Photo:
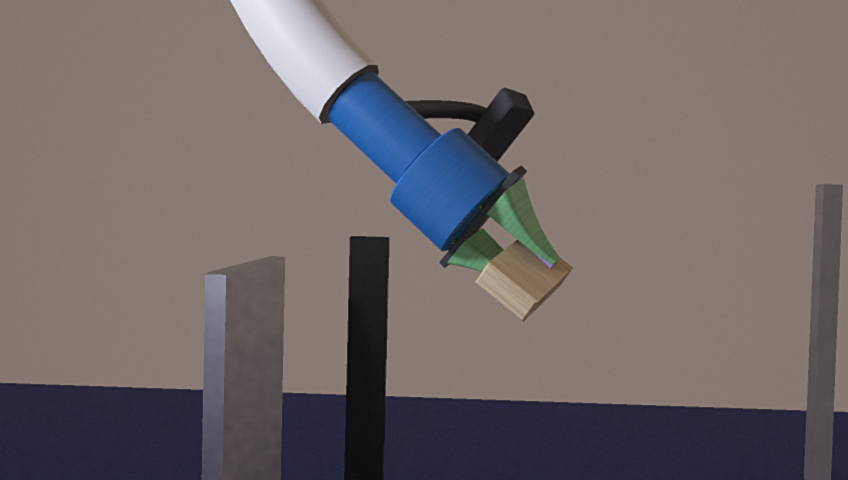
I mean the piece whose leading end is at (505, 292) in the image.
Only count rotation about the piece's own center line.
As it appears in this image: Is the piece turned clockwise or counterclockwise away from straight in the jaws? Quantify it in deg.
Counterclockwise, 5.8°

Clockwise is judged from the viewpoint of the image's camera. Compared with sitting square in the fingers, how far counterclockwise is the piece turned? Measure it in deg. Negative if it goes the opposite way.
5.8

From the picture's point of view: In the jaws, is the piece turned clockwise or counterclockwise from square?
Counterclockwise

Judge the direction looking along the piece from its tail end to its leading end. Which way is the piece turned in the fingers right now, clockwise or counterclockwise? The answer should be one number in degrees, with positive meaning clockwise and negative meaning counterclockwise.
5.8
